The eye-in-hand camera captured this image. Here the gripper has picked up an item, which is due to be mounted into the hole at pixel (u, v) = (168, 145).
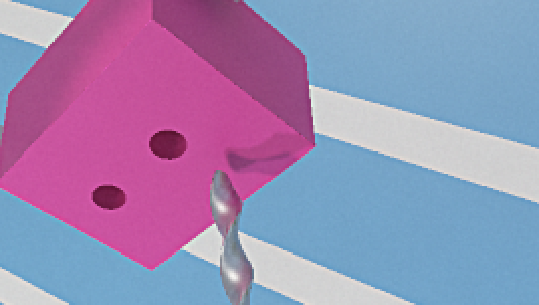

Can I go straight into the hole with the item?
No. Swing the item's rear end 5.8 deg left and 3.5 deg closer to the camera, pivoting on its leading end. Move the item 11 mm left and 5 mm closer to the camera. Then slide it straight in.
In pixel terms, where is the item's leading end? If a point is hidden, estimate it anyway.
(222, 179)
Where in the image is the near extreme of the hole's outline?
(167, 130)
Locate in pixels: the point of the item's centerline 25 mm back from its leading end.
(238, 277)
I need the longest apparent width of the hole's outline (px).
37 px
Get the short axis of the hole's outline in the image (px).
29 px
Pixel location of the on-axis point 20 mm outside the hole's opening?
(167, 217)
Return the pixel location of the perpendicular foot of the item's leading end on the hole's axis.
(168, 161)
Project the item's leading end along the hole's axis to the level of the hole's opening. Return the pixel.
(222, 163)
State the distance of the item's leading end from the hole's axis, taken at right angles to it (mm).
12 mm
